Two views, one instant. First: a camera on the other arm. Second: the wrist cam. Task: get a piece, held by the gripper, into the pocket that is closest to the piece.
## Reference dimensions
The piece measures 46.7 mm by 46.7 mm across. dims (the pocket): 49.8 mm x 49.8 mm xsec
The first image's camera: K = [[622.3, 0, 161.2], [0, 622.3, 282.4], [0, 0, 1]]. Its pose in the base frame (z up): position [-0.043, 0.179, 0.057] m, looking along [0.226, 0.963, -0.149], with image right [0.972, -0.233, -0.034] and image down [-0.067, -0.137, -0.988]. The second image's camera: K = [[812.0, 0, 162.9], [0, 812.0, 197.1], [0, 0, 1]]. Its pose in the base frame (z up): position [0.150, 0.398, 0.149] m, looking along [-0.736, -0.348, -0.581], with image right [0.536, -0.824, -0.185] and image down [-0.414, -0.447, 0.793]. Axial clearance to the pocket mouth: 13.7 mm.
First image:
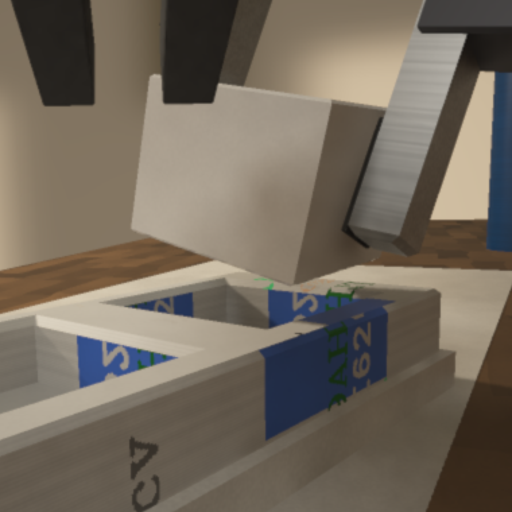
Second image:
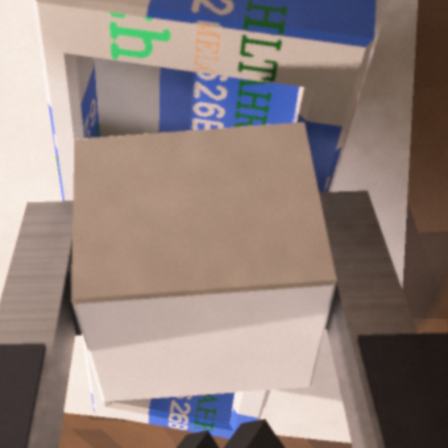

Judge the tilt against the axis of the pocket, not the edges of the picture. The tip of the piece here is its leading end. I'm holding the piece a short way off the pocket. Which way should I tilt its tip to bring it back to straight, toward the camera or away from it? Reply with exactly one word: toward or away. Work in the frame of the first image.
toward
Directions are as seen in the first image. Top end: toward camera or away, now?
toward
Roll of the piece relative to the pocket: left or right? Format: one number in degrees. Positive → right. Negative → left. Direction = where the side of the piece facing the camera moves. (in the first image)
4
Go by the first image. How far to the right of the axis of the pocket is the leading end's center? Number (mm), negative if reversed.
4.5
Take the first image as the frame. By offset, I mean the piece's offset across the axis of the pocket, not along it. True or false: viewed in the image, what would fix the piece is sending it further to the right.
False
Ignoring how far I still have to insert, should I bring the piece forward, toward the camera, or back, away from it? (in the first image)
I should bring it back.
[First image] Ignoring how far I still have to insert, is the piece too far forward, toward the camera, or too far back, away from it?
It's too far forward.
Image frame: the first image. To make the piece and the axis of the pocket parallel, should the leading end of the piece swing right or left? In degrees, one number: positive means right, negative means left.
11
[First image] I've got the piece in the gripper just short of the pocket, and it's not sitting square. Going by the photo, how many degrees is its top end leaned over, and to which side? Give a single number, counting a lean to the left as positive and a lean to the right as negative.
-11°
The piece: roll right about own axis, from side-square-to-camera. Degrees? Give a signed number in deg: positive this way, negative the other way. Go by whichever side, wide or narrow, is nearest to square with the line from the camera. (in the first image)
-30
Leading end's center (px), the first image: (257, 245)
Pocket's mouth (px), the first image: (241, 297)
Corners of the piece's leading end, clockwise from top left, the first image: (134, 231), (235, 217), (376, 259), (291, 286)
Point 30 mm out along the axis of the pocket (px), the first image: (239, 182)
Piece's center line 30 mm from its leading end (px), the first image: (280, 127)
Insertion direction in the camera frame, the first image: [0.03, 0.99, 0.15]
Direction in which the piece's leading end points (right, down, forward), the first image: [-0.13, 0.94, 0.31]
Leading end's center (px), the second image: (191, 195)
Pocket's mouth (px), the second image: (182, 151)
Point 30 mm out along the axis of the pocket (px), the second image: (159, 256)
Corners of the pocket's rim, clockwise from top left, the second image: (73, 60), (303, 94), (274, 226), (87, 196)
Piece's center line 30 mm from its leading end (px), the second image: (202, 314)
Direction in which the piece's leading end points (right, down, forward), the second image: [-0.05, -0.81, 0.58]
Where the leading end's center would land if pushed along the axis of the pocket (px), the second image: (201, 149)
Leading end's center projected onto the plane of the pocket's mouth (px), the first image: (258, 298)
